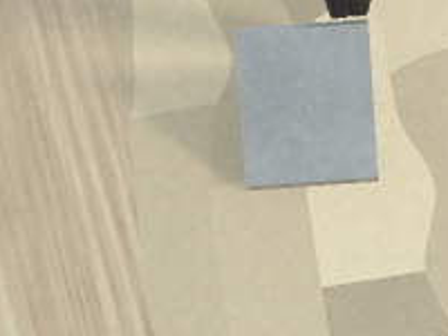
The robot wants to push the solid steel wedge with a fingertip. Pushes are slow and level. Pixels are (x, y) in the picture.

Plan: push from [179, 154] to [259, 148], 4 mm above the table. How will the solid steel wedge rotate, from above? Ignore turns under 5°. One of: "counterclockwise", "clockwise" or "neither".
counterclockwise
